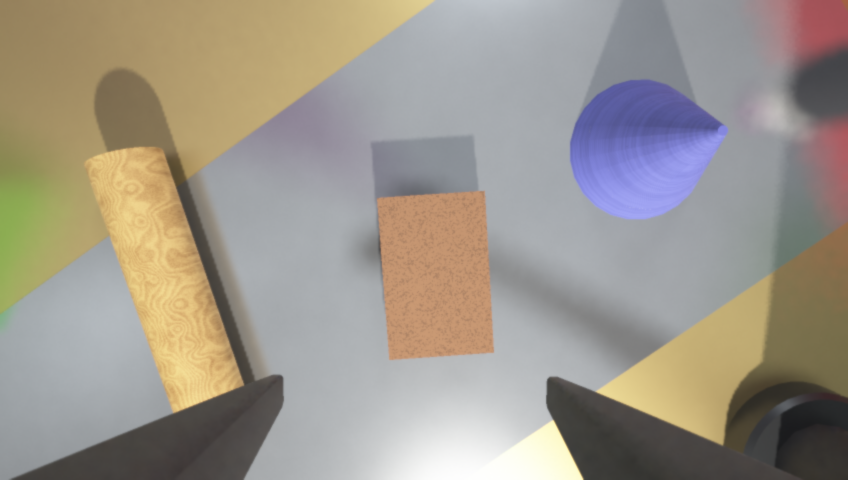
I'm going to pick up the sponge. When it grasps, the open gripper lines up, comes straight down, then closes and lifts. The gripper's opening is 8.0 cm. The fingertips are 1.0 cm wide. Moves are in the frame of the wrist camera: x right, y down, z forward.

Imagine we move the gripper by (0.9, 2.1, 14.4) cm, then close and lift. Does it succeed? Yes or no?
Yes

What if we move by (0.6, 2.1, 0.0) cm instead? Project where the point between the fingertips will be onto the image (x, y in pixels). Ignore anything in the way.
(435, 458)

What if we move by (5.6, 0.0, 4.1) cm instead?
(559, 356)

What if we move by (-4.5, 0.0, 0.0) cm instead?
(267, 390)

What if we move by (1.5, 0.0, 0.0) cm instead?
(466, 390)

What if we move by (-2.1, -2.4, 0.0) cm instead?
(345, 310)

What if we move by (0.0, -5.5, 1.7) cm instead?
(416, 214)

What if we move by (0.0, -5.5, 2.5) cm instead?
(416, 213)
